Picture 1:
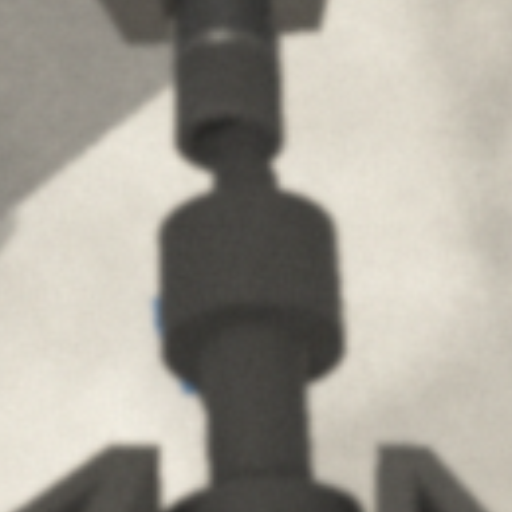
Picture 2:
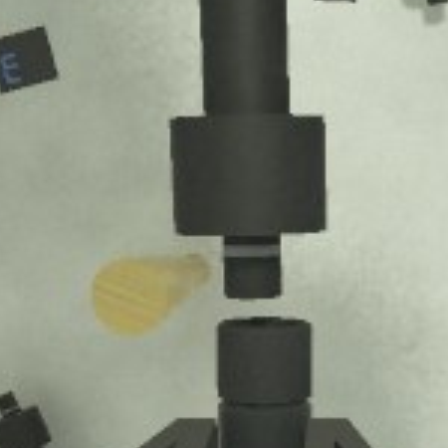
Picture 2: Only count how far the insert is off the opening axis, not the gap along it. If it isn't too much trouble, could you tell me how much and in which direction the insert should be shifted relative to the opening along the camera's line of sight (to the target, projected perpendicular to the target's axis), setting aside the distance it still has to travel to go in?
1 mm toward the camera

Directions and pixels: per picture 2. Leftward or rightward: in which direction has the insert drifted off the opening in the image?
Leftward

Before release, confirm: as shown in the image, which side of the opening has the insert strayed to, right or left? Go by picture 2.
Left

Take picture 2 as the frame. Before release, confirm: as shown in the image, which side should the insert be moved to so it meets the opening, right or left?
Right
